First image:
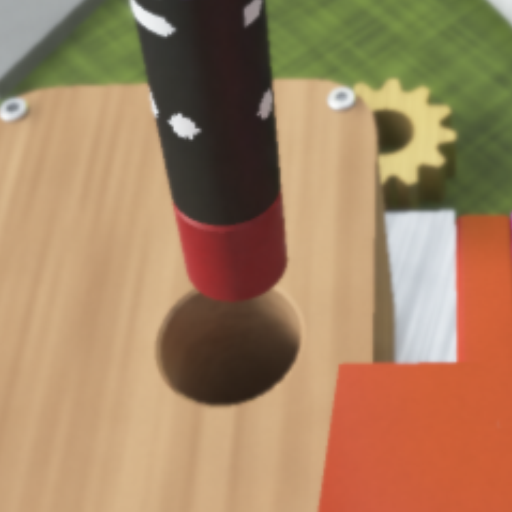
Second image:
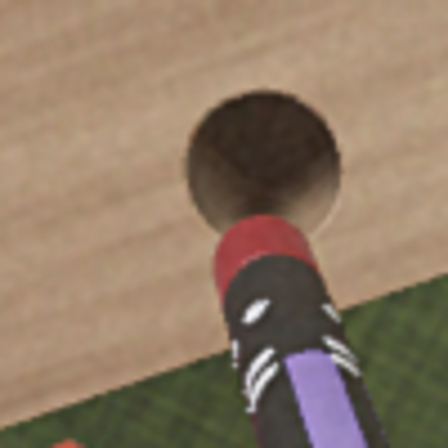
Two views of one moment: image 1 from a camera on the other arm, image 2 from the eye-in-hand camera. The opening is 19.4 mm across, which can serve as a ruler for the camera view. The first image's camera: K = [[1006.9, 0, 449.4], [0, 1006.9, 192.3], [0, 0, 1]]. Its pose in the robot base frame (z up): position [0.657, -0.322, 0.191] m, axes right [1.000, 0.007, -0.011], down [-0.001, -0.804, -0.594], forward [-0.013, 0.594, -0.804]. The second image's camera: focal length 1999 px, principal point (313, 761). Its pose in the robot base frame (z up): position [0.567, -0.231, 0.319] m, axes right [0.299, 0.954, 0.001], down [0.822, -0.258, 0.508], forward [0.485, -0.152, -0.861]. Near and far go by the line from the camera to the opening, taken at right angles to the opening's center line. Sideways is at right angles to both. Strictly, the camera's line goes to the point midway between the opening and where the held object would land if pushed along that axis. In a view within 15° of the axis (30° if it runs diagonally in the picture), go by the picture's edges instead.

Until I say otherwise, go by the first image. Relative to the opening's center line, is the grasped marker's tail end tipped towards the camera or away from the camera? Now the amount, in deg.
Away, 4°
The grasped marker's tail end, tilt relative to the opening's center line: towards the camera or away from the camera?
Away
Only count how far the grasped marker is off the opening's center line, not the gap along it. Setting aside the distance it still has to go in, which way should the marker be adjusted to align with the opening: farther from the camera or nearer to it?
Farther
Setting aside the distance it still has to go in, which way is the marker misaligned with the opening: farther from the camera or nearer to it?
Nearer
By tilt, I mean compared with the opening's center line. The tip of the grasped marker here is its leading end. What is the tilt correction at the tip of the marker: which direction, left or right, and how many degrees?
Right, 7°
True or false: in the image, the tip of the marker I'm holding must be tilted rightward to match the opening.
True
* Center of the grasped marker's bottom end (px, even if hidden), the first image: (237, 266)
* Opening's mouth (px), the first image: (230, 339)
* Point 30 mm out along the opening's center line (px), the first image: (181, 212)
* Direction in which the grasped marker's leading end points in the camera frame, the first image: [-0.06, 0.68, 0.73]
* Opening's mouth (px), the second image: (263, 173)
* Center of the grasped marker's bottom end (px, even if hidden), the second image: (262, 263)
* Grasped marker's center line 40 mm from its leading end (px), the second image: (305, 394)
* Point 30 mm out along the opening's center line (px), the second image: (258, 241)
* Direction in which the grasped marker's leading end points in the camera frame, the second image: [-0.13, -0.54, 0.83]
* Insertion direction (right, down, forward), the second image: [0.00, -0.51, 0.86]
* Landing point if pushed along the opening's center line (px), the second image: (265, 214)
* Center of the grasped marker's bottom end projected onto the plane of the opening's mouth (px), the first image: (265, 347)
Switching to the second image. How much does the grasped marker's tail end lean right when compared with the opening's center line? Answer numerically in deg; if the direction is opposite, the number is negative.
7
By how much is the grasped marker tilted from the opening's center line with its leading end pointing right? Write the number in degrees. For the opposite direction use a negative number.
-7
